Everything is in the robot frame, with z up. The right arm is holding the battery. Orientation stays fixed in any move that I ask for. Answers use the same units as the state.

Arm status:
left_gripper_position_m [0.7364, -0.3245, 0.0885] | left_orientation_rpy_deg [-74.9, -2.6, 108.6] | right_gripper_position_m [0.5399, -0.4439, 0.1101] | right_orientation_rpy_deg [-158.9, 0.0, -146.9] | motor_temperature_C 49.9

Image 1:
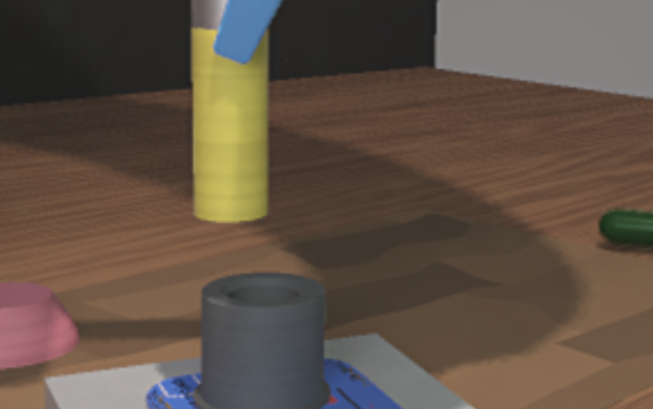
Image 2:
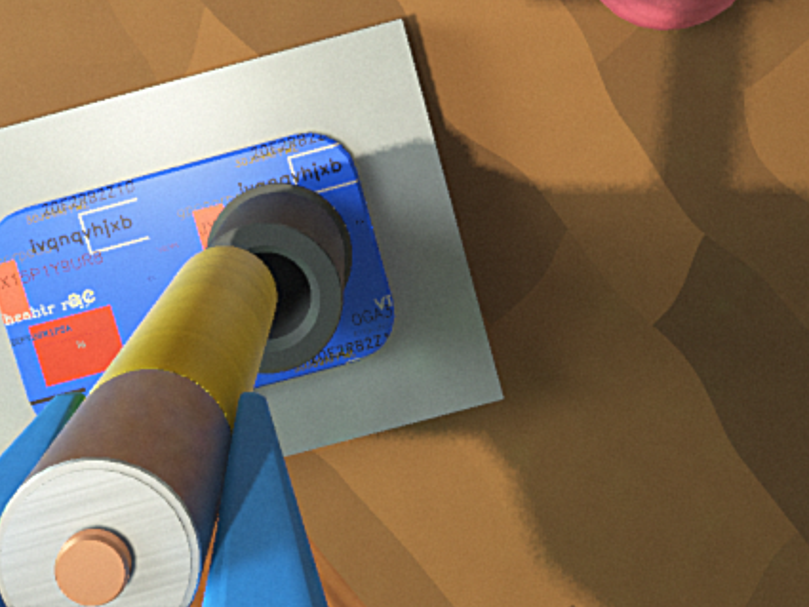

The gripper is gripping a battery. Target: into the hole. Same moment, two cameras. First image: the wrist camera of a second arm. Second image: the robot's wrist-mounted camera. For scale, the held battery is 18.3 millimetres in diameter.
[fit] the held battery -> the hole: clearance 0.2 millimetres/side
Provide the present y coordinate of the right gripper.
-0.4439
